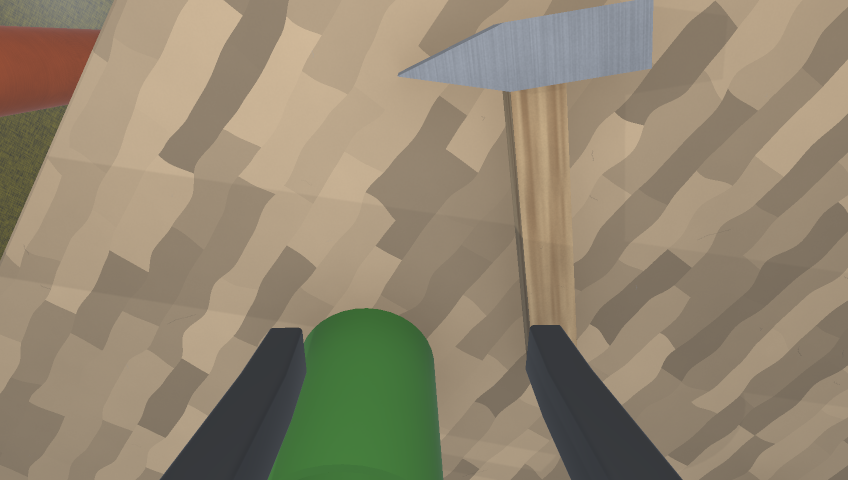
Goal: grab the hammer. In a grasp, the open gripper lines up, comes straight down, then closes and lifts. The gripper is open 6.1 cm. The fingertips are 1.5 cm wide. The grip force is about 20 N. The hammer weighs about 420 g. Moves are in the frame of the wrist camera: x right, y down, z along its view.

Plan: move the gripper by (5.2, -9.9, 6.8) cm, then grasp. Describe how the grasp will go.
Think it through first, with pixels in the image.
Open fingertips: (471, 74) and (617, 75)
Their height above the table: 1.2 cm
Way in: a finger hits the hammer at (634, 57).
Answer: A finger hits the hammer on the way in.

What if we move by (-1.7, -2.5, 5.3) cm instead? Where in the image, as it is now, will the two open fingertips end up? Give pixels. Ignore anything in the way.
(293, 254) and (453, 253)

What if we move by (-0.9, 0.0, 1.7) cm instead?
(290, 338) and (488, 336)

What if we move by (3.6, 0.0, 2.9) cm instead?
(433, 331) and (615, 329)

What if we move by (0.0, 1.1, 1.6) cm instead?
(317, 374) and (516, 371)

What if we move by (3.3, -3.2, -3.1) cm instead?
(425, 231) and (712, 230)

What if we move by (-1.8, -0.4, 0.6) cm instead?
(246, 333) and (460, 331)

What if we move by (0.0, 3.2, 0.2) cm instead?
(306, 466) and (526, 461)

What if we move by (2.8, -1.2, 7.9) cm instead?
(414, 282) and (552, 280)
